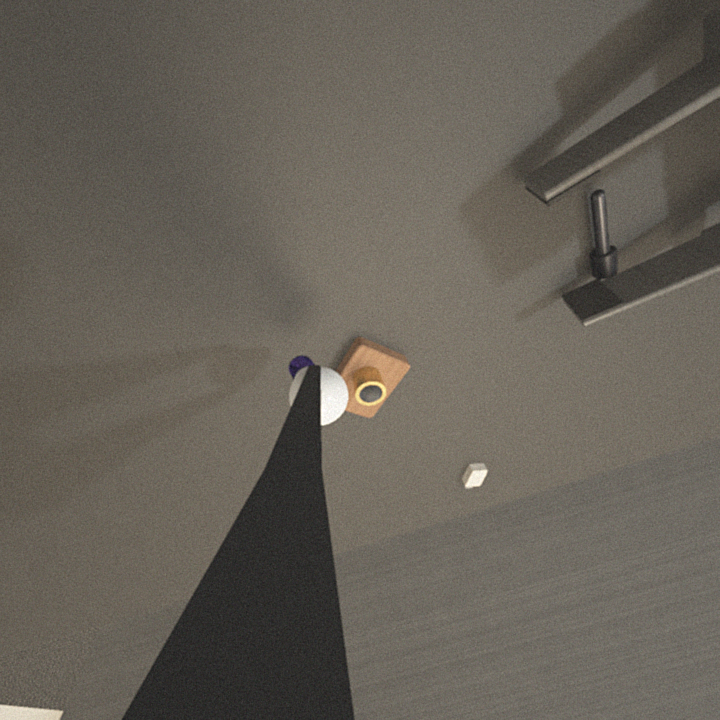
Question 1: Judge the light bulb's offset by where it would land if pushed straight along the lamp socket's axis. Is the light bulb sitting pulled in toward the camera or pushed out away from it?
Pulled in toward the camera, 27.1 mm.
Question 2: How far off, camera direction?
27.1 mm too close to the camera.
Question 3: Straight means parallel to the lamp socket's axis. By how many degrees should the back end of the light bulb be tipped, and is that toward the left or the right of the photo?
18°, toward the left.
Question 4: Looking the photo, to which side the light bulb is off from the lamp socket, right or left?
Left
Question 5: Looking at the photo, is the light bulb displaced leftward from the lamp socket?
Yes
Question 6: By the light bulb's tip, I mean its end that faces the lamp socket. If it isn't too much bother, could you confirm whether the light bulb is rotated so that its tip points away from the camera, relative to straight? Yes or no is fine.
Yes
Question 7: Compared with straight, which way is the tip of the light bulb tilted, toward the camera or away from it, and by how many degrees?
Away from the camera, 4°
